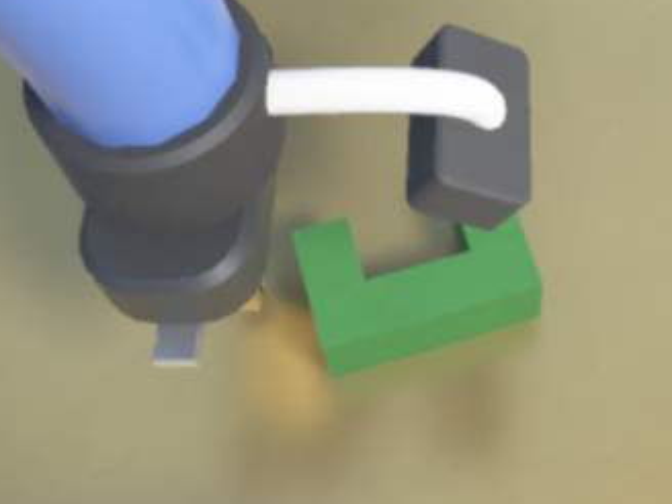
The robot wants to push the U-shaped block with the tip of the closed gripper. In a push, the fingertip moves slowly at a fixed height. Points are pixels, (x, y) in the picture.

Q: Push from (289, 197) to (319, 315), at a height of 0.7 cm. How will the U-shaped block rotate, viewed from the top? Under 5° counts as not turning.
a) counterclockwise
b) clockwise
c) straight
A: a
